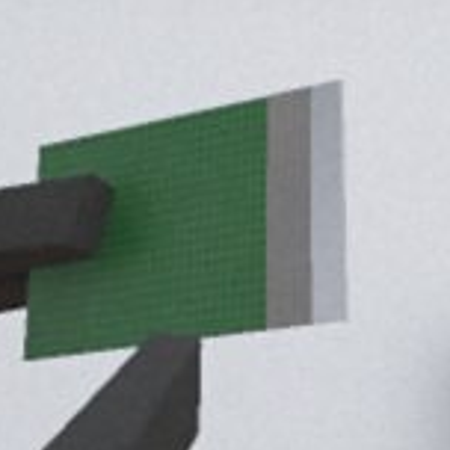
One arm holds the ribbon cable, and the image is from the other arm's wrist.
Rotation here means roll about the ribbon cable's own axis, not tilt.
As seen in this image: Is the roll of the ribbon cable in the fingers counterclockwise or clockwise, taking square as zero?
counterclockwise
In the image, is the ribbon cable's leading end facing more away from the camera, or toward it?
toward
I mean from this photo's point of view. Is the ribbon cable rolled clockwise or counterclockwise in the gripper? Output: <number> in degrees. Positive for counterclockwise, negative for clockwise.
17
